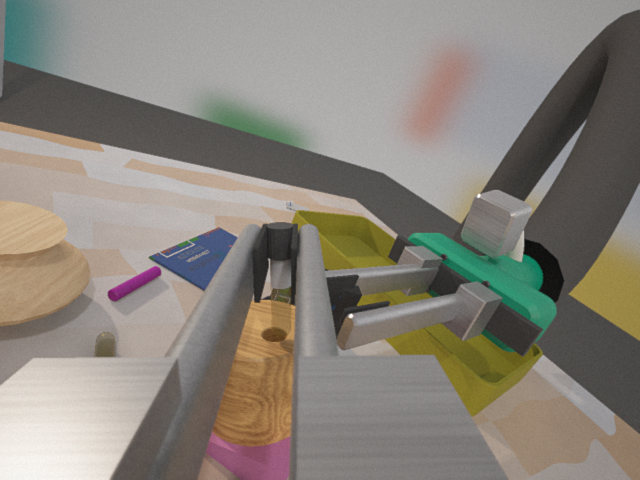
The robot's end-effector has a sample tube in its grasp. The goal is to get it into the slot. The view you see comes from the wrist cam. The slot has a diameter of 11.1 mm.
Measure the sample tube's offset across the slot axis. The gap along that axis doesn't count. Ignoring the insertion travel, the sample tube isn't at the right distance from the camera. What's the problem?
It's too close to the camera.
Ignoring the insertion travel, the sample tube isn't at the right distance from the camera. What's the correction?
Move it farther from the camera.
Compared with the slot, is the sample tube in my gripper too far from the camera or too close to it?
It's too close to the camera.
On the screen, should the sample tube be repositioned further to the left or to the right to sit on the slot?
It should be repositioned further to the left.
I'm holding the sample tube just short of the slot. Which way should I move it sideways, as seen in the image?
Left.
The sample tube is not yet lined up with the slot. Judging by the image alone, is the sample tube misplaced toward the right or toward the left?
Toward the right
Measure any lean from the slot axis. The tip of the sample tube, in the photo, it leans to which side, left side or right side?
right
